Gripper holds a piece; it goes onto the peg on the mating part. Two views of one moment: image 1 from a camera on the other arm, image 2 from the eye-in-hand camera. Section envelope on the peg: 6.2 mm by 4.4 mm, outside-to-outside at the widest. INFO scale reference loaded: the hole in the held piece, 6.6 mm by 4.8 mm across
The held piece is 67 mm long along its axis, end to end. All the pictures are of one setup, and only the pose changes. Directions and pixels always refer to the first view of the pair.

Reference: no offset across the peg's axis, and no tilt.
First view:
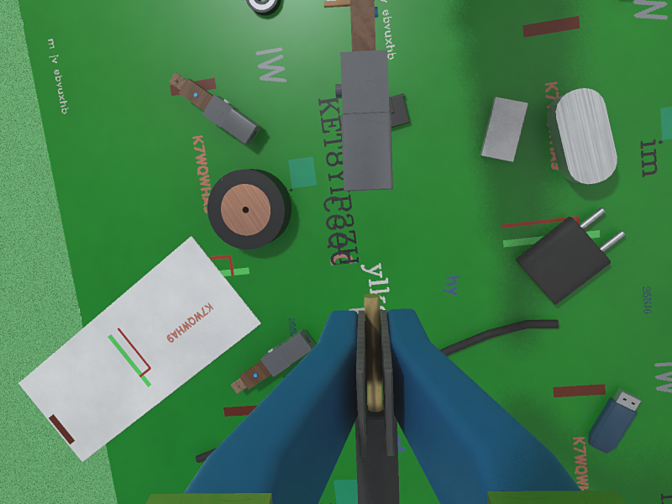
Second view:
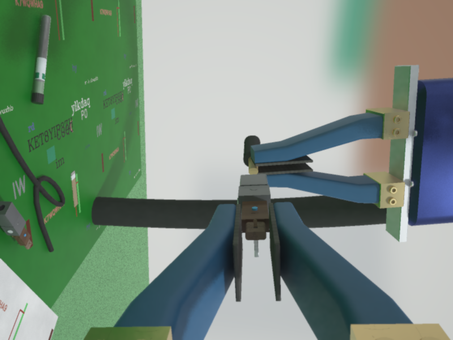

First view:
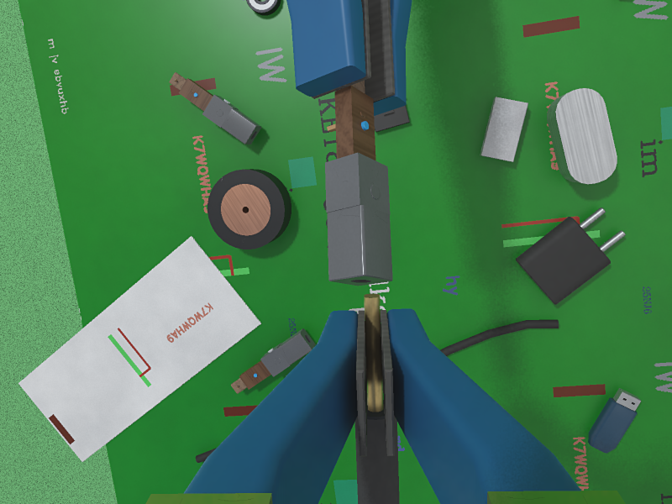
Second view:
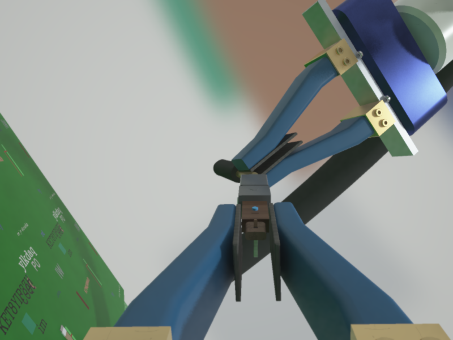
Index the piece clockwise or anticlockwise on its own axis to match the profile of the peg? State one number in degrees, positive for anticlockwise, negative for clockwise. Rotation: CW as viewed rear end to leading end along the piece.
34
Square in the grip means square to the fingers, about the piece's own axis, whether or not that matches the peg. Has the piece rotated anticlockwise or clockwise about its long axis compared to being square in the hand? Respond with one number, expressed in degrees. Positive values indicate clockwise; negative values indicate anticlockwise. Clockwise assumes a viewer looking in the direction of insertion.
2
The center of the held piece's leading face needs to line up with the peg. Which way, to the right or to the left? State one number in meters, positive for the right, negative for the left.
0.0029
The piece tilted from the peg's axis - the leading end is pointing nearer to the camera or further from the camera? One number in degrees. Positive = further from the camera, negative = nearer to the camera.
-19
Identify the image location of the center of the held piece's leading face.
[361, 281]
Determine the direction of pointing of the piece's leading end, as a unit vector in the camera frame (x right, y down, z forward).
[0.03, 0.98, -0.20]

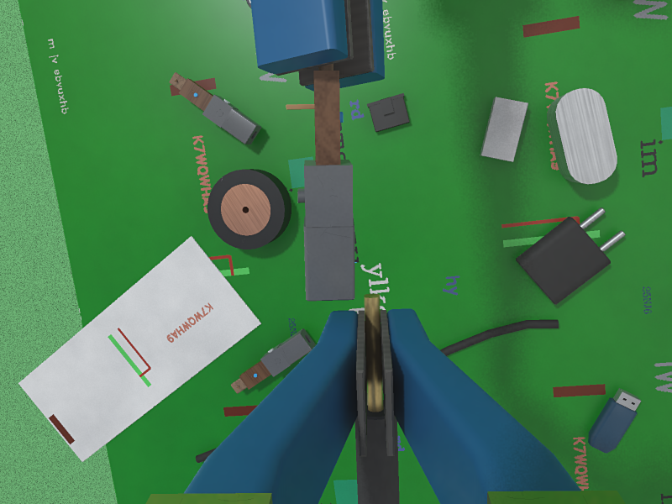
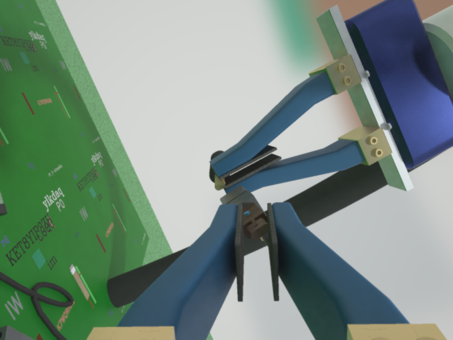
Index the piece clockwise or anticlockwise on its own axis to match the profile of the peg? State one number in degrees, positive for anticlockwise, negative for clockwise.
-5
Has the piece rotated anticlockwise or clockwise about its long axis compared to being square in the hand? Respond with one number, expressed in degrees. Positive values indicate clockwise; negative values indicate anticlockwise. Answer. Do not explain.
-30
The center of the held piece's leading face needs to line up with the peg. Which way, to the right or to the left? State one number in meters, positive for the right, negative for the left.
0.0116
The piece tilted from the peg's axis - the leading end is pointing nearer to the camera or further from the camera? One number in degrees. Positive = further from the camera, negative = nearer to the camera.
7
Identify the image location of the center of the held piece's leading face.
[329, 292]
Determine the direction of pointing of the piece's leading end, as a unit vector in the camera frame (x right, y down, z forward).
[0.01, 0.97, 0.25]

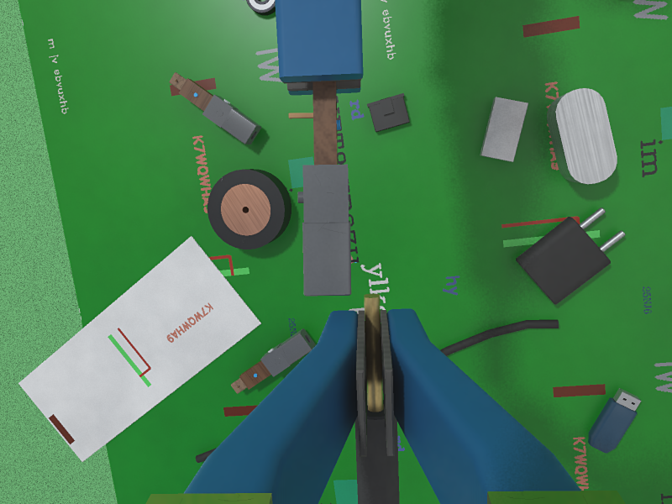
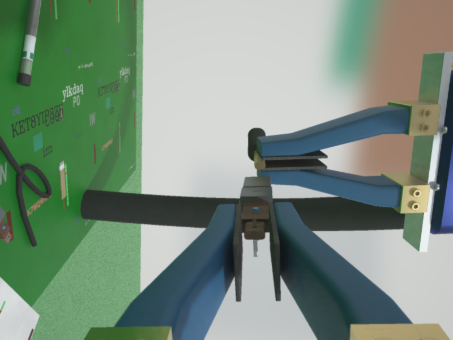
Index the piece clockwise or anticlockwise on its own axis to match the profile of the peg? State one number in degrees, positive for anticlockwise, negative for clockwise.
-2
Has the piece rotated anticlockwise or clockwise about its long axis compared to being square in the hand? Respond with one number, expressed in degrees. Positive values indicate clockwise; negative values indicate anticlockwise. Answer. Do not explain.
0
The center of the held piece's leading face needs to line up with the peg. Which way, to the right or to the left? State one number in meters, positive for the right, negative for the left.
0.0122
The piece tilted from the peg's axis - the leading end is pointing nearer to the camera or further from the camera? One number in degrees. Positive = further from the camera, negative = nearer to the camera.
-2
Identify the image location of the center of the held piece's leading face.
[328, 291]
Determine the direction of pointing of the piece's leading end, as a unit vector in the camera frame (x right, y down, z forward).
[0.01, 1.00, 0.08]
